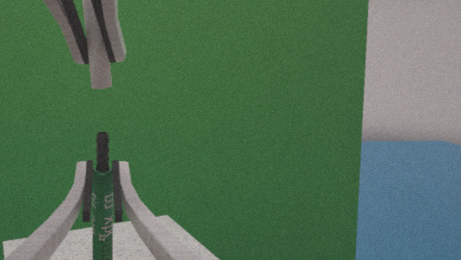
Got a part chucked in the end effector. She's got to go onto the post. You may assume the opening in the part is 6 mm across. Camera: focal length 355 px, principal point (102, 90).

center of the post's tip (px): (102, 133)
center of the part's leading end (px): (101, 87)
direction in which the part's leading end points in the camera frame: [0.10, 0.97, 0.20]
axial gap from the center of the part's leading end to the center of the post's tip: 19 mm
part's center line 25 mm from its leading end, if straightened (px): (101, 23)
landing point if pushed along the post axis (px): (101, 131)
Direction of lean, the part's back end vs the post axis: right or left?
left
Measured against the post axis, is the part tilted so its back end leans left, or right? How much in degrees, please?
left, 6°
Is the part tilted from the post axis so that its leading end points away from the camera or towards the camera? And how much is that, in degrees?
0°
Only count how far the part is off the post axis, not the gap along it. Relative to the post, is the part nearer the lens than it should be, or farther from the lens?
Farther
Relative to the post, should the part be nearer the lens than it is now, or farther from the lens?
Nearer
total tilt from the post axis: 6°
